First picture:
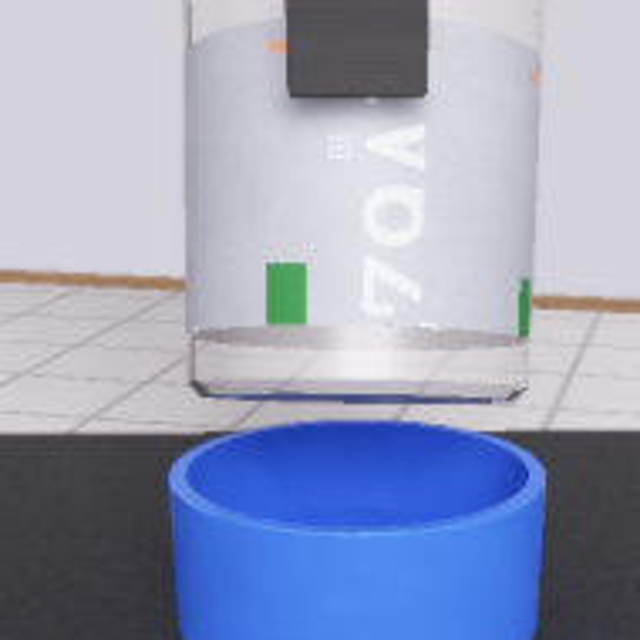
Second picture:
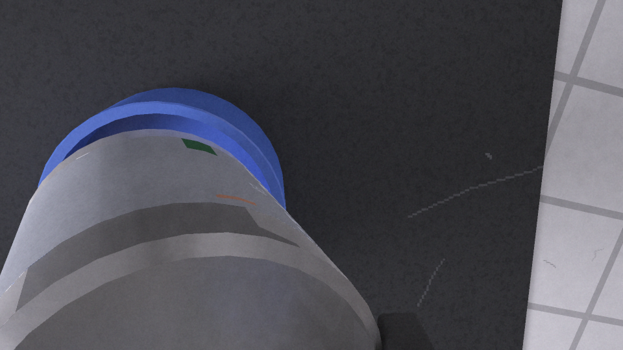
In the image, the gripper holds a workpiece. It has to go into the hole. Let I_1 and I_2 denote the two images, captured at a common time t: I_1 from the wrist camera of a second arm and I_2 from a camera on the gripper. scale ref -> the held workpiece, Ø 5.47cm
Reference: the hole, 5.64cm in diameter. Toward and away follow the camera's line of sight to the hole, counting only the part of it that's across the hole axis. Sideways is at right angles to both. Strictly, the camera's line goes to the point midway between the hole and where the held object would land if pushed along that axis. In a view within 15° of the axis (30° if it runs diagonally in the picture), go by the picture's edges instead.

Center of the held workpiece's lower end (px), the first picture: (357, 399)
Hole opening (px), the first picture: (357, 469)
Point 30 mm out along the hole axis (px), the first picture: (357, 280)
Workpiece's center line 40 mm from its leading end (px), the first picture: (361, 133)
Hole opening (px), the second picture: (164, 224)
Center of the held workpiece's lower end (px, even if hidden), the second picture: (154, 243)
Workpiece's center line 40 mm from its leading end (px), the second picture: (176, 342)
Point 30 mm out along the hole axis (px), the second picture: (134, 281)
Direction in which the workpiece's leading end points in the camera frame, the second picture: [-0.36, -0.29, 0.89]
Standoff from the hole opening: 11.6 mm
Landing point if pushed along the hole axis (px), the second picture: (164, 224)
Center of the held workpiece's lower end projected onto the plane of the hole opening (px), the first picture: (357, 469)
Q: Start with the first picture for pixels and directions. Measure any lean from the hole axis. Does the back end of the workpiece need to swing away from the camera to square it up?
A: No
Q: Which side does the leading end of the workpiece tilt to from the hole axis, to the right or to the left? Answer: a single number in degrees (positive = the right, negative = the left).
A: -1
